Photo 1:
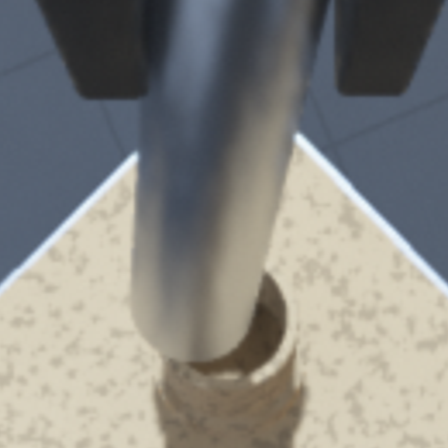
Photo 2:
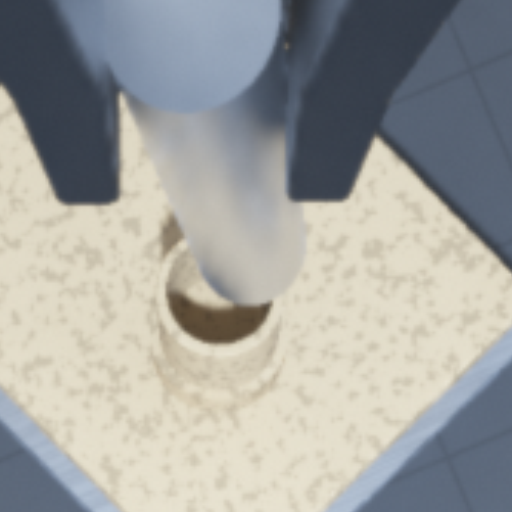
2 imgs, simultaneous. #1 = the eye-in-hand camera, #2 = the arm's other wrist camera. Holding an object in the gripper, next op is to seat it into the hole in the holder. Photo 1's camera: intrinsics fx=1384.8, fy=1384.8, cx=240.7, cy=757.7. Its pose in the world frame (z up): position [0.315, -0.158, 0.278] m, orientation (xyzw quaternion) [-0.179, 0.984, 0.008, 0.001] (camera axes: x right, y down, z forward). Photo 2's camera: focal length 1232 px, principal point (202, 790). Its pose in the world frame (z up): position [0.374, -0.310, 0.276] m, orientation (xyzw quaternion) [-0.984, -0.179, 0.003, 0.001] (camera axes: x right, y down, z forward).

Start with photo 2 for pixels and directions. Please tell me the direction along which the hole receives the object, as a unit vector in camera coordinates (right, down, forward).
[0.01, 0.00, 1.00]
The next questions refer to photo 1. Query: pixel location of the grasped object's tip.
(191, 303)
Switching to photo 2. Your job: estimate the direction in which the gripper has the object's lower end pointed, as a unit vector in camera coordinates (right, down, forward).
[0.11, -0.15, 0.98]
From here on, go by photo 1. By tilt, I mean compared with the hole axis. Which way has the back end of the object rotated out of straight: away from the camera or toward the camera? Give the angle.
Away from the camera, 8.4°
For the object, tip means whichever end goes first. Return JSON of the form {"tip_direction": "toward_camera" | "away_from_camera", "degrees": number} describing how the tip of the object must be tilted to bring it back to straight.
{"tip_direction": "away_from_camera", "degrees": 8.4}
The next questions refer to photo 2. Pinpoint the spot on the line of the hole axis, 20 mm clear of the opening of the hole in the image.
(221, 242)
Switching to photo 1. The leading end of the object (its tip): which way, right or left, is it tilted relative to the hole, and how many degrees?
Left, 7.0°
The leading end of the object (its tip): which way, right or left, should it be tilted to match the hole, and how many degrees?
Right, 7.0°
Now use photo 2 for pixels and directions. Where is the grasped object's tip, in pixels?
(251, 247)
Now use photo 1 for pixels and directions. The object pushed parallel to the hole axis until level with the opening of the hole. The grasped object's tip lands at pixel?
(195, 329)
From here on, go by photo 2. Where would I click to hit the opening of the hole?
(220, 290)
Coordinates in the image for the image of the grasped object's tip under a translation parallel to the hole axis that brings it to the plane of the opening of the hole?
(248, 280)
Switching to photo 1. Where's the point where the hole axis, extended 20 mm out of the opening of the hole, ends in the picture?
(224, 277)
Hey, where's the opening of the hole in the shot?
(226, 317)
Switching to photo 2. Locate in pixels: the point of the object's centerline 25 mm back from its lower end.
(238, 201)
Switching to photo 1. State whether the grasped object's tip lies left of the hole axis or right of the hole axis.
left
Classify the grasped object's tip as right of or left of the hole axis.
left
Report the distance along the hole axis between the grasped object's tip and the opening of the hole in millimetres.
14 mm
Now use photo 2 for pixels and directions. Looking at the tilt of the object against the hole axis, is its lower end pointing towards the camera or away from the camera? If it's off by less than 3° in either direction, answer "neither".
away
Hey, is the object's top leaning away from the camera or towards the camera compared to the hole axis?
towards
